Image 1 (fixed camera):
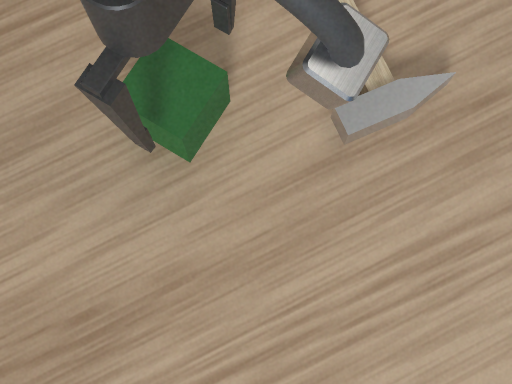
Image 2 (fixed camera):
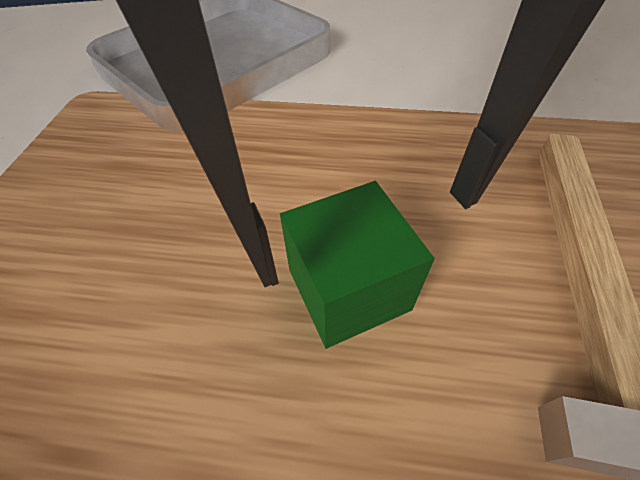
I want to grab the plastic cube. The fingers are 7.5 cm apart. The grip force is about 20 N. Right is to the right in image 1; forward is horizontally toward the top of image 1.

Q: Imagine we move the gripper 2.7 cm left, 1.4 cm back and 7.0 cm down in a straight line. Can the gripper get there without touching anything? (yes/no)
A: no
